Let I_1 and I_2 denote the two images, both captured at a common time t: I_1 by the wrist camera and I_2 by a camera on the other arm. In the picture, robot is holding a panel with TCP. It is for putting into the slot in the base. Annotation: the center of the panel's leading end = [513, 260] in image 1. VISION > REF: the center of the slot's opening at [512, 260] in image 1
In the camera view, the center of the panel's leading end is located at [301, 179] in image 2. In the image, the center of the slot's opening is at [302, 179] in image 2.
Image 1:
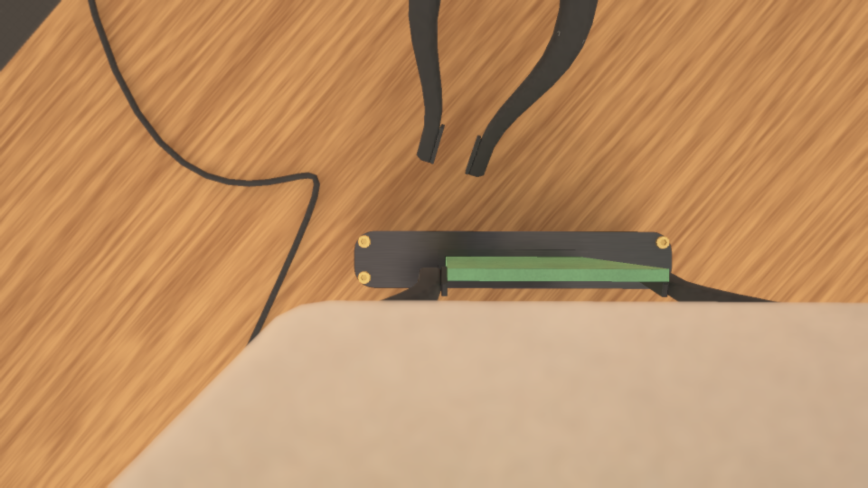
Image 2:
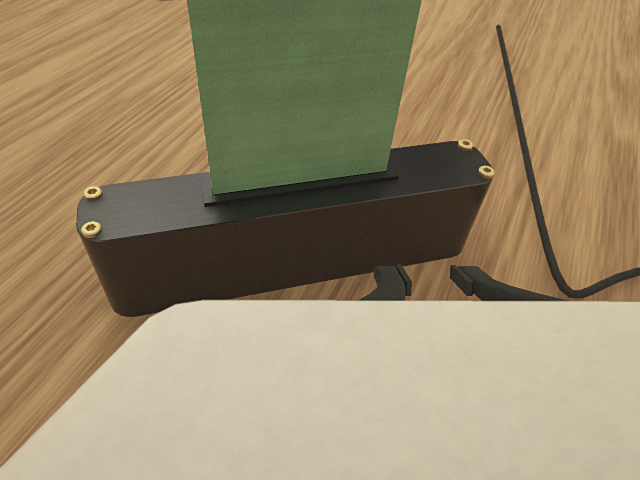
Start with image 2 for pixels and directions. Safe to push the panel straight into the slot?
Yes. It's lined up and straight, so push it straight in.
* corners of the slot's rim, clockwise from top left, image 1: [444, 256], [580, 256], [580, 265], [444, 265]
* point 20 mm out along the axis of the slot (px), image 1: [519, 263]
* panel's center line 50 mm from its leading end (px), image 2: [307, 56]
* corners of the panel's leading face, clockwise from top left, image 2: [211, 188], [382, 165], [386, 171], [213, 194]
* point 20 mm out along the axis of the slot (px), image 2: [304, 136]
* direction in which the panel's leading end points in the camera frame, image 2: [-0.06, 0.67, 0.74]
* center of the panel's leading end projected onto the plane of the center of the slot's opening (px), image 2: [301, 179]
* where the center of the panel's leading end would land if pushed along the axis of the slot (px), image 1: [513, 260]
